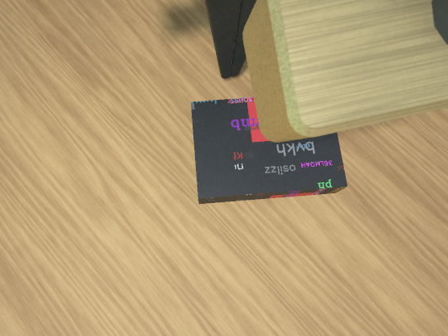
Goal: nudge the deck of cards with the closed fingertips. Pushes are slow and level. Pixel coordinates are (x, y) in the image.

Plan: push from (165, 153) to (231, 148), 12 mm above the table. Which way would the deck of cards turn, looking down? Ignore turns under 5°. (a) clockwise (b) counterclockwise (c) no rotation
c
